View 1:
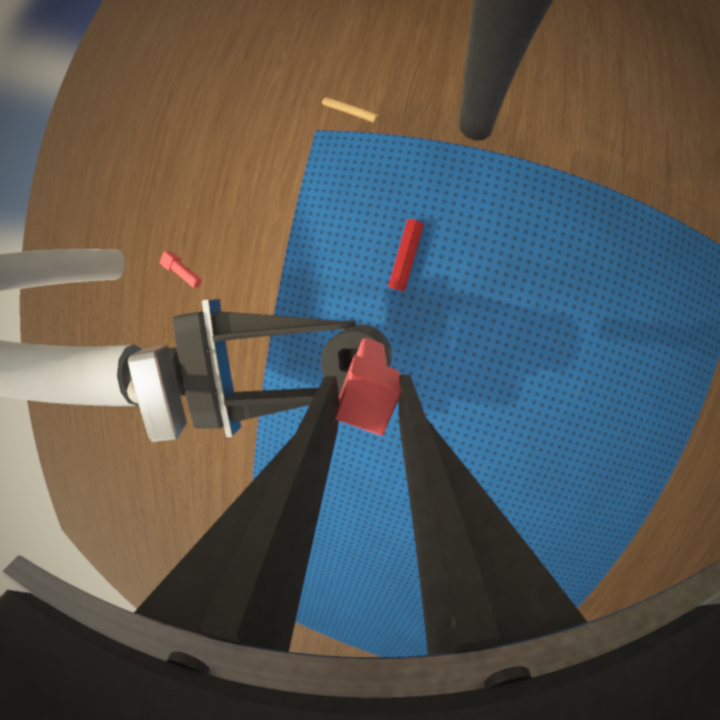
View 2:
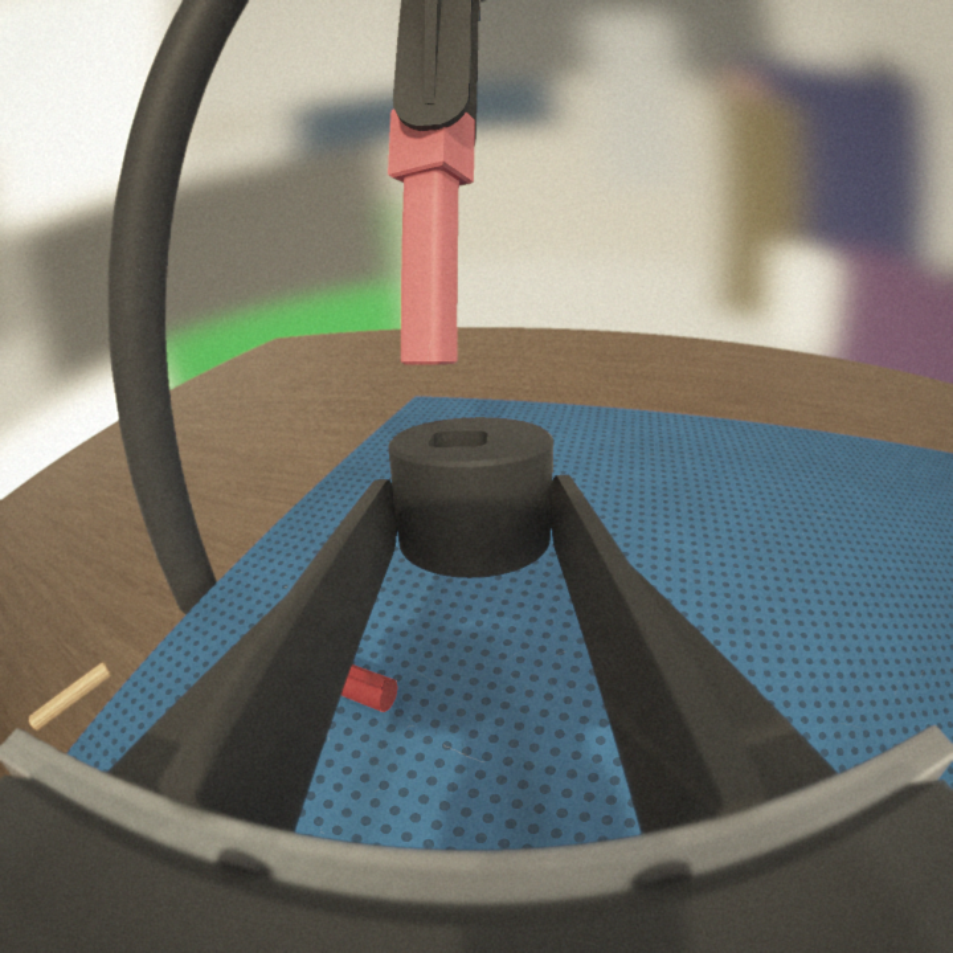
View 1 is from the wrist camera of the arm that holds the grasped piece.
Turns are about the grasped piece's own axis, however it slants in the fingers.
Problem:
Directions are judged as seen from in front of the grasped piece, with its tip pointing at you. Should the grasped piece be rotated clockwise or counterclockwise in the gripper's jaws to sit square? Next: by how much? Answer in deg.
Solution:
22° clockwise
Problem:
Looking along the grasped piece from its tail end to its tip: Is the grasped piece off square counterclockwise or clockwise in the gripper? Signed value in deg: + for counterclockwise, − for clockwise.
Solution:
-22
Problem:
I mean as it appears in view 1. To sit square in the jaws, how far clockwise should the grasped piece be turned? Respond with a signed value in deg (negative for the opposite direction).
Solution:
-22
